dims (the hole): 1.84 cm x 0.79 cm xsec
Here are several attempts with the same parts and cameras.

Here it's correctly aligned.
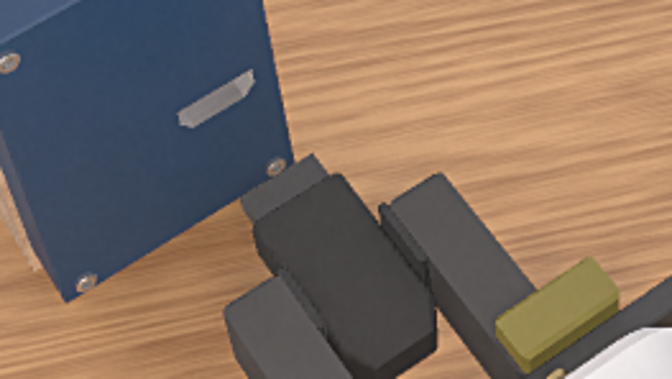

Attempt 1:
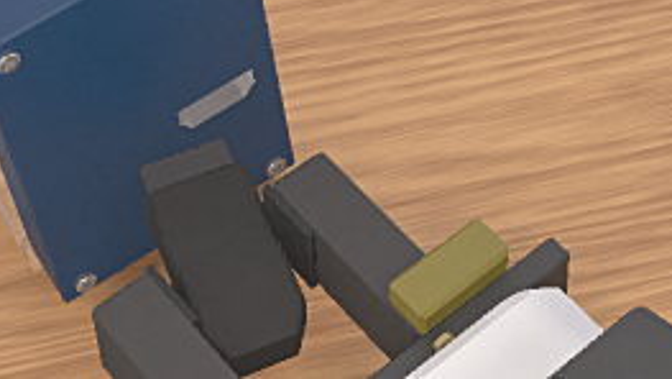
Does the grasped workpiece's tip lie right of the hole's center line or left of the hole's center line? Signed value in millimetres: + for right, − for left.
-13.1
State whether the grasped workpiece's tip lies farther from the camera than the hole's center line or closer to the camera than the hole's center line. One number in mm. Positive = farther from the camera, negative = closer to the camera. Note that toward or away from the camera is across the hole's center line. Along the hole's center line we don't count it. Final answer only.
-5.1
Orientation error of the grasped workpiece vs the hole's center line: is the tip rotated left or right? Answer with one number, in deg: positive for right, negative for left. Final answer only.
+10
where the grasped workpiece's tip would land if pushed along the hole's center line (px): (159, 128)

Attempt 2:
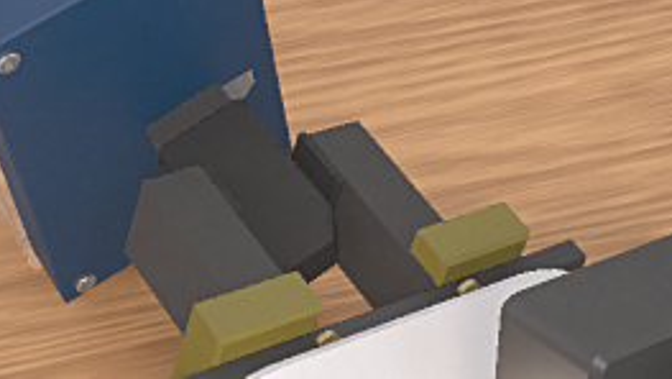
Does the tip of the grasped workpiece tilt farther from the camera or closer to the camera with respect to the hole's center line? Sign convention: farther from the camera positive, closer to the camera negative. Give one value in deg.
+2
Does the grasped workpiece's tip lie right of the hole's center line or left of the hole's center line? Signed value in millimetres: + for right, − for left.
-7.1
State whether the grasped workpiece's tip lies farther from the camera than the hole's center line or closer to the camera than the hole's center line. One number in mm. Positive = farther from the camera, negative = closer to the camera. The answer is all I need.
-4.7
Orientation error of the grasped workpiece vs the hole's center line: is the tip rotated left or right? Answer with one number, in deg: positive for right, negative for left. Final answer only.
-2
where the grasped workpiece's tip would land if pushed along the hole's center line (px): (183, 112)

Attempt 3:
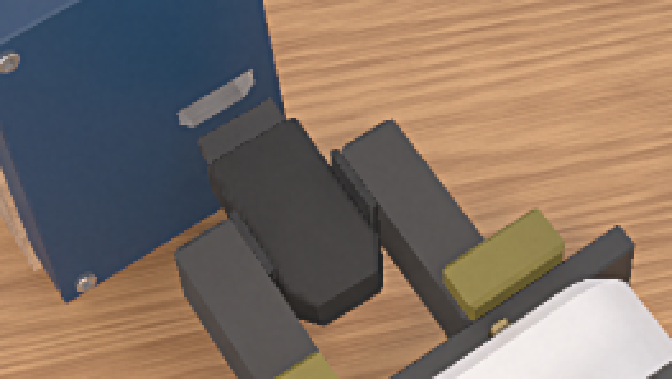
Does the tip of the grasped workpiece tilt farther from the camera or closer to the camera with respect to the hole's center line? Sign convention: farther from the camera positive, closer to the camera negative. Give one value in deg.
+1
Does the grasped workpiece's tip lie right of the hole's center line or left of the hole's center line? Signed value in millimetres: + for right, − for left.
-0.1
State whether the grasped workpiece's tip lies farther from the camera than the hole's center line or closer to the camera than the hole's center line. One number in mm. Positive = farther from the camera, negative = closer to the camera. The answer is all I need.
+0.1
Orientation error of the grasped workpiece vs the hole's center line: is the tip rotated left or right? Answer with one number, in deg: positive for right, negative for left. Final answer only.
+2
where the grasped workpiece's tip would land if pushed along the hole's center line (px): (217, 101)
